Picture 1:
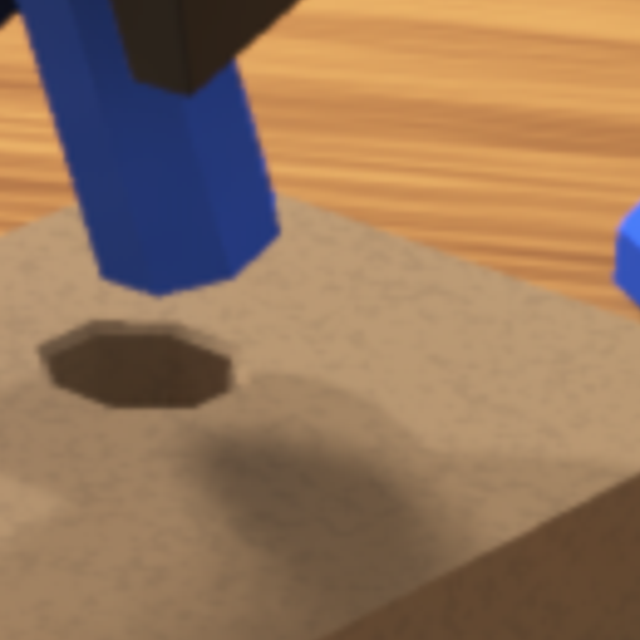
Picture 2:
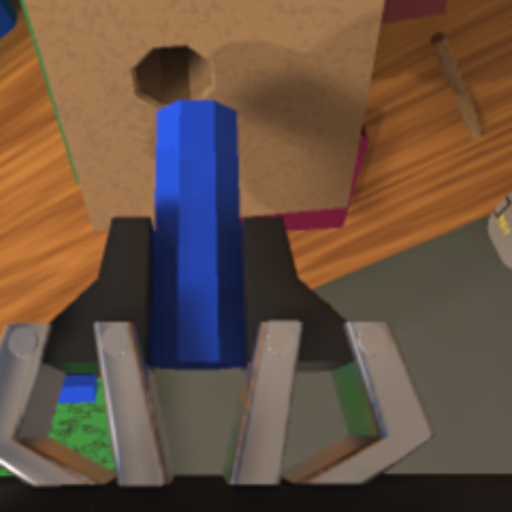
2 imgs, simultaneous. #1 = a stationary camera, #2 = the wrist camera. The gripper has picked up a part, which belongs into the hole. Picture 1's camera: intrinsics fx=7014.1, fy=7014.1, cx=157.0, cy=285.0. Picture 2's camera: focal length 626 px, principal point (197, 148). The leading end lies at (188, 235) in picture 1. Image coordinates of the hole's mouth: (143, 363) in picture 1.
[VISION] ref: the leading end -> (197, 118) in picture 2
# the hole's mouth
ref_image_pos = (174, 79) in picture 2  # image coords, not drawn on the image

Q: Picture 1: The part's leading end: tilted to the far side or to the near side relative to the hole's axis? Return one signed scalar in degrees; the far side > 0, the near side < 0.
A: 13
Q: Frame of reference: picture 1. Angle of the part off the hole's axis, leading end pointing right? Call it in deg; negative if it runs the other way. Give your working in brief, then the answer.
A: Leading end at (188, 235)
10 mm back along its center line: (162, 147)
If it were straight, that would be at (193, 133)
The difference has a component of 30.5 px left
At about 11.15 px/mm, that's 30.5 / 11.15 = 2.7 mm
Its rear end leans asin(2.7 / 10) = 16° that way, so its leading end points right
So: 16
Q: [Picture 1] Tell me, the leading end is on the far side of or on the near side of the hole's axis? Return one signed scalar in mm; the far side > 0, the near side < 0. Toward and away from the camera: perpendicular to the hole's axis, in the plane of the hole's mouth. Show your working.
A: Picture 1: leading end at (188, 235), hole at (143, 363)
Picture 2: leading end at (197, 118), hole at (174, 79)
Let g be the gap along the axis, d the offset away from picture 1's camera, and s the offset to the right in picture 1
s ≈ 3.5 mm
In picture 1 it looks 11.8 mm out along the axis: 0.91 g + 0.41 d = 11.8
In picture 2 it looks 8.8 mm out along the axis: 0.64 g - 0.59 d - 0.5 s = 8.8
Solving: g = 14.1 mm, d = -2.6 mm
So: -2.6
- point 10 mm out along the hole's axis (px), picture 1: (148, 263)
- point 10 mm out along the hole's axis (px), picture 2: (176, 108)
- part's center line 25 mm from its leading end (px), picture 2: (197, 231)
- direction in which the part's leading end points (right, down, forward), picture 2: [0.00, -0.91, 0.41]
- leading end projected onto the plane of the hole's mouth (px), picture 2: (192, 76)
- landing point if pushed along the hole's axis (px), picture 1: (180, 377)
